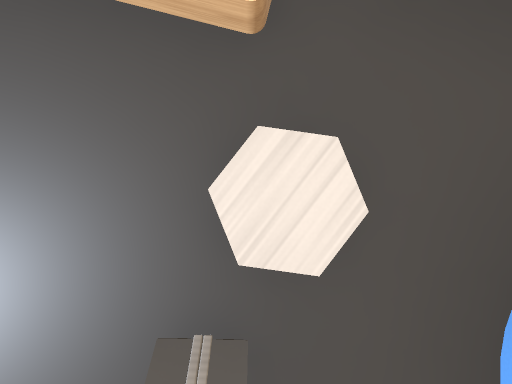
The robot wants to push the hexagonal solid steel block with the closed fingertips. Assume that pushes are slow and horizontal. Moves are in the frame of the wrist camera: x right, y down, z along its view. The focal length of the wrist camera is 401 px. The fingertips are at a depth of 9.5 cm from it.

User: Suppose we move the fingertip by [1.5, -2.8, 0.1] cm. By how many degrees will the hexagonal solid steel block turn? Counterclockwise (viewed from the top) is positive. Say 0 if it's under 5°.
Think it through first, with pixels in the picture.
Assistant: The push goes from [204, 358] to [268, 242].
In the picture, it goes mostly up.
The center of mass is at [285, 201].
The push's line passes through the center of mass.
Pushing up, through the center of mass, slides it with almost no turn.
Answer: 0

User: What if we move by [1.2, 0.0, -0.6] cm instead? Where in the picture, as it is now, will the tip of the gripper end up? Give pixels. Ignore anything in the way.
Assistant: [254, 369]

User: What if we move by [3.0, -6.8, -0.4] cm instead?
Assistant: [335, 68]

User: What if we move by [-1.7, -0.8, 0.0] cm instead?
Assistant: [134, 323]
